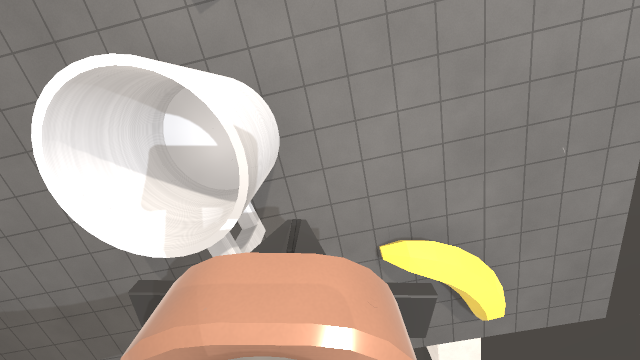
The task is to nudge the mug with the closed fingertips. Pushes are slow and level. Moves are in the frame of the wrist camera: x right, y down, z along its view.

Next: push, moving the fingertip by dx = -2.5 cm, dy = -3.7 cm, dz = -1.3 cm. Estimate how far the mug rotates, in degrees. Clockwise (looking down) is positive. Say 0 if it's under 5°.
-27

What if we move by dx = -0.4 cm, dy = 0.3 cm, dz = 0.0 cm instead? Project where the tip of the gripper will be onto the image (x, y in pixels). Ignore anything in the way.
[290, 235]

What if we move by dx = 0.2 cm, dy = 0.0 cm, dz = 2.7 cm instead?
[303, 221]

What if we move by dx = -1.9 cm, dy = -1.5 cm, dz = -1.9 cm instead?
[250, 206]

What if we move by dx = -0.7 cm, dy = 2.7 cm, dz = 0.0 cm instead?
[283, 282]
